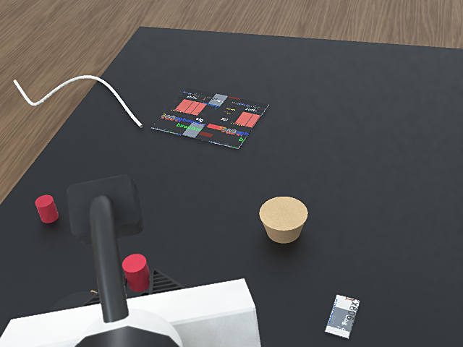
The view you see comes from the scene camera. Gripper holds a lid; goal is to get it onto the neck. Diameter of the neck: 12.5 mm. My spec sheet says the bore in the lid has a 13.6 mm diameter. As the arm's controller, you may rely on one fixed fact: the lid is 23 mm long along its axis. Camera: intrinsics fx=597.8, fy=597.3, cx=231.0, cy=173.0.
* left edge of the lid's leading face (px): x=128, y=286
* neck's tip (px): x=145, y=297
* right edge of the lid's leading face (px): x=151, y=279
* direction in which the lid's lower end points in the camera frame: [0.10, 0.76, 0.65]
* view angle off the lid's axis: 41 deg
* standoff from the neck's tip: 16 mm
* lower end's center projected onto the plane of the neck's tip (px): x=143, y=295
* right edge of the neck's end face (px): x=153, y=295

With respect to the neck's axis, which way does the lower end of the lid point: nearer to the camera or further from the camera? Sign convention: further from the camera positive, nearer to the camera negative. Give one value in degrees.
-1
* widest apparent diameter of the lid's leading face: 24 px
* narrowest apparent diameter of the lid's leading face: 17 px

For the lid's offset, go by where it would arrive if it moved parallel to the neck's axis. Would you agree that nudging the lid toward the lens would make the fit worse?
No

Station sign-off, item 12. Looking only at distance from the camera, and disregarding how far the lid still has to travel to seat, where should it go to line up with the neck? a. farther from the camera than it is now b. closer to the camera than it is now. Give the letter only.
b
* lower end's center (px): x=140, y=282
